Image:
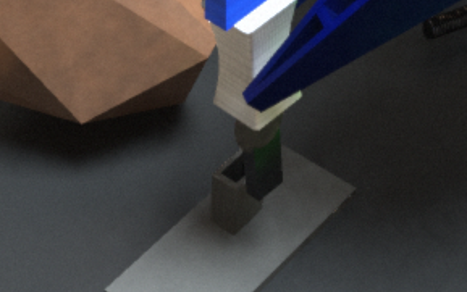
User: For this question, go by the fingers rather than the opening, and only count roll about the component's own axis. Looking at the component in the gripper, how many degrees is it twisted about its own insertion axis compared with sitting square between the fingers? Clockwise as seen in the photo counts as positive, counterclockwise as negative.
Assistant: -28.0°

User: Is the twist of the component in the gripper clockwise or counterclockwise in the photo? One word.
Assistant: counterclockwise

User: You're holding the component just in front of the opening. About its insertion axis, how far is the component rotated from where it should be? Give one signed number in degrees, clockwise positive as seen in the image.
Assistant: +7.2°

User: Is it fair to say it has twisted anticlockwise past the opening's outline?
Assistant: No

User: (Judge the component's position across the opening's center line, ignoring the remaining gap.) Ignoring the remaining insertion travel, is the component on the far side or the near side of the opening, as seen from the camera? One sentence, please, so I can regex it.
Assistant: It is on the near side.

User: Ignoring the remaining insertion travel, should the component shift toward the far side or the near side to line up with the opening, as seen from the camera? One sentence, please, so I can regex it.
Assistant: It should shift toward the far side.

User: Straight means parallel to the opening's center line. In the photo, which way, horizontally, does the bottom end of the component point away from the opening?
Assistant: Right

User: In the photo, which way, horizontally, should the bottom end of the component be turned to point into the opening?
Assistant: Left

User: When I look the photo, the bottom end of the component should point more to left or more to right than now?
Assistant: left

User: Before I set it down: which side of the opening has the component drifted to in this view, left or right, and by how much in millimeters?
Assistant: Right, 6.3 millimeters

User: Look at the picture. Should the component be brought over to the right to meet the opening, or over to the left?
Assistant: left
